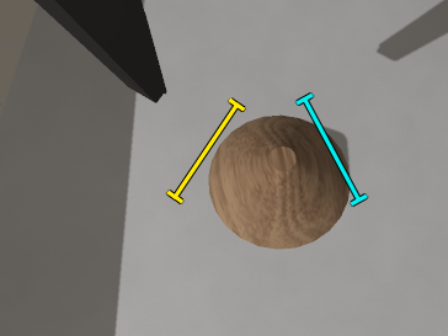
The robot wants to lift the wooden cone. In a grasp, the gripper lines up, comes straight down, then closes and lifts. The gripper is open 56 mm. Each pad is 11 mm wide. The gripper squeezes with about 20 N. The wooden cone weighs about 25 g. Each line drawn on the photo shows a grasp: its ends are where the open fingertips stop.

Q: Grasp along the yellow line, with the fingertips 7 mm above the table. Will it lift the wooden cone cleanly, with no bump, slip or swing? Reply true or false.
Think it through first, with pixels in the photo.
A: Open fingertips: (175, 196) and (236, 104)
Way in: clear.
Between the pads: nothing. They close 4 mm short of it.
Answer: false
